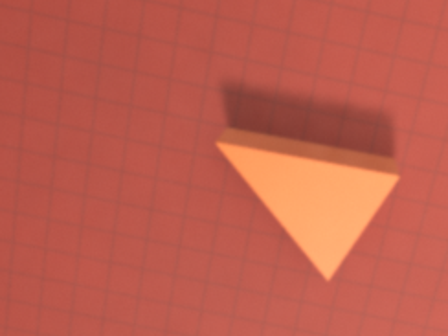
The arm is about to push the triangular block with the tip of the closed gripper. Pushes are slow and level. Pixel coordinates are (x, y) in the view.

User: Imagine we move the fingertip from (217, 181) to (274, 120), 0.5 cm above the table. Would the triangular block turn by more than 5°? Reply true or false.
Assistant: true
